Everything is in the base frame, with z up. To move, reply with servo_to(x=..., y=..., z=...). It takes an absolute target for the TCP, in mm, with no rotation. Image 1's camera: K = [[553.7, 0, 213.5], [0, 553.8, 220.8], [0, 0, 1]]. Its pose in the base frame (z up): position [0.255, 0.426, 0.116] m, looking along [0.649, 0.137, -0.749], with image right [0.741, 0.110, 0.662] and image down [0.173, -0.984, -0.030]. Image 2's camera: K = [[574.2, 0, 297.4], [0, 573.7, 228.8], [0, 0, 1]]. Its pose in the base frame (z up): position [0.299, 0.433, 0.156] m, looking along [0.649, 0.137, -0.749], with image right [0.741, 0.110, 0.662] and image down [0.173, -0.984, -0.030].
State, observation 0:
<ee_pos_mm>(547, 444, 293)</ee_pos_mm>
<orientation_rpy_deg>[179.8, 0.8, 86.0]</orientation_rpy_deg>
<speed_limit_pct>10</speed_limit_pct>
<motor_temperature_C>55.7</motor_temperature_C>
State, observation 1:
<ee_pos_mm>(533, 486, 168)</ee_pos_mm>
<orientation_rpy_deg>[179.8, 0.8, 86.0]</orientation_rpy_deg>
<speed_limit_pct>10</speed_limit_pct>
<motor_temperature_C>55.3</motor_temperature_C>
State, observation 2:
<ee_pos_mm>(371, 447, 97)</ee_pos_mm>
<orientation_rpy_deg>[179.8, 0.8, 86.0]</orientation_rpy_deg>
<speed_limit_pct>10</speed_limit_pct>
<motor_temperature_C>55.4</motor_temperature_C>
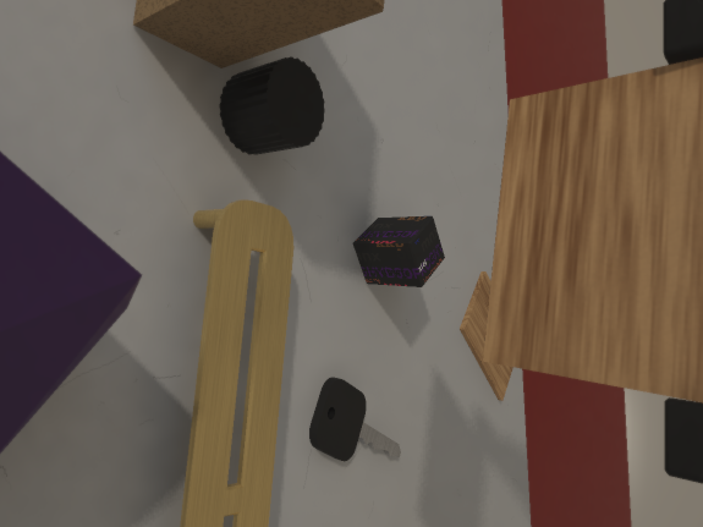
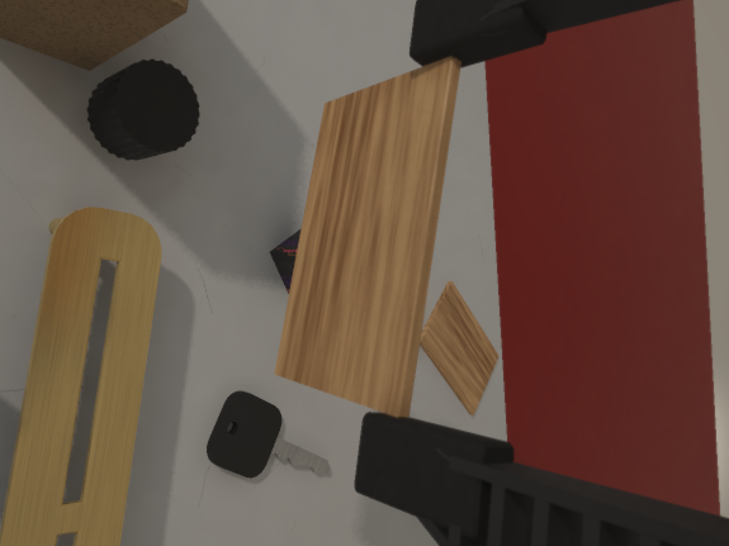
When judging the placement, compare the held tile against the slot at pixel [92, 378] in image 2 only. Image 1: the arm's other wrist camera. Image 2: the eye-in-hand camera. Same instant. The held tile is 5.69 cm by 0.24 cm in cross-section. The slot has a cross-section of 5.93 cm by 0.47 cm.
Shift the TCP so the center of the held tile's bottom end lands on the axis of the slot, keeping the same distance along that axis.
servo_to(x=354, y=409, z=97)
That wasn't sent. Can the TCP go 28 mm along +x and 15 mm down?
servo_to(x=399, y=447, z=82)
